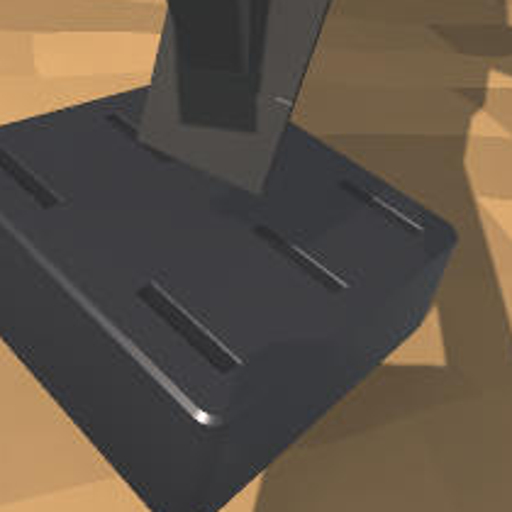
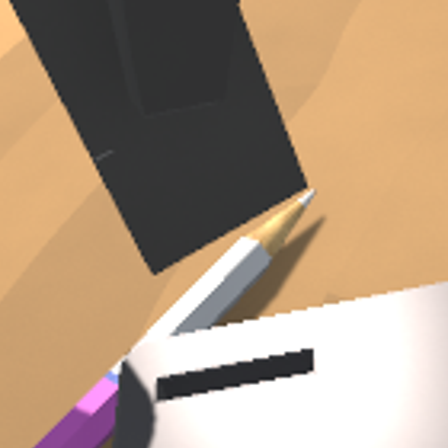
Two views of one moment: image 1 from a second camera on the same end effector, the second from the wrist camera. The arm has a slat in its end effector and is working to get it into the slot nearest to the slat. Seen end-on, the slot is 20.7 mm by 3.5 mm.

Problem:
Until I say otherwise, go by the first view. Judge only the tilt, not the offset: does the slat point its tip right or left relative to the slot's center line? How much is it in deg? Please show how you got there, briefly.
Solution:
Tip at (200, 163)
10 mm back along its center line: (216, 109)
If it were straight, that would be at (214, 106)
The difference has a component of 3.3 px right
At about 7.06 px/mm, that's 3.3 / 7.06 = 0.5 mm
Its rear end leans asin(0.5 / 10) = 3° that way, so its tip points left
=> Left, 3°
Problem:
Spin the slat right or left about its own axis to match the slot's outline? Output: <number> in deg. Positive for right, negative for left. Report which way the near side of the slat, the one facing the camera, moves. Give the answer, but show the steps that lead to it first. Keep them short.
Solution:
Across its tip, its midline runs from (140, 136) to (262, 191)
Matched to the slot, that would run from (157, 126) to (248, 204)
So it's rolled about 23° right
=> -23
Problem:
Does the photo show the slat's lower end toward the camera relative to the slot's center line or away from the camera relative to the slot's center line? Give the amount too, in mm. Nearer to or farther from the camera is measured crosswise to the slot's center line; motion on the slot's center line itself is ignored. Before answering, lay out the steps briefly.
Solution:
The first view: tip at (200, 163), slot at (185, 325)
The second view: tip at (227, 225), slot at (234, 375)
Let g be the gap along the axis, d the offset away from the first view's camera, and s the offset to the right in the first view
s ≈ -3.5 mm
In the first view it looks 22.4 mm out along the axis: 0.71 g + 0.71 d + 0.01 s = 22.4
In the second view it looks 15.4 mm out along the axis: 0.68 g - 0.67 d - 0.29 s = 15.4
Solving: g = 26.3 mm, d = 5.3 mm
=> Away, 5.3 mm
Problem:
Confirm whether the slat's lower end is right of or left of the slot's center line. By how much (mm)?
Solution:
Left, 3.5 mm
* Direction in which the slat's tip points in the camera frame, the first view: [-0.27, 0.83, 0.49]
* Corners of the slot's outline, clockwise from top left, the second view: (158, 379), (310, 349), (313, 370), (157, 400)
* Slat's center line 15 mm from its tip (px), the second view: (180, 120)
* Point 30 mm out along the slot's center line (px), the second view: (167, 200)
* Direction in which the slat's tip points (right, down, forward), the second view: [0.34, 0.80, 0.50]
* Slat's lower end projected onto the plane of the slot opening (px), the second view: (280, 379)
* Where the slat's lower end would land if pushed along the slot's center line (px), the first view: (170, 296)
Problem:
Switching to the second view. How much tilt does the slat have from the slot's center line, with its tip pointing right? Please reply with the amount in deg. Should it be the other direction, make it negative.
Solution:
4
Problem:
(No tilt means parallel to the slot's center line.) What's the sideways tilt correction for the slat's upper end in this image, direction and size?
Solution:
Right, 4°
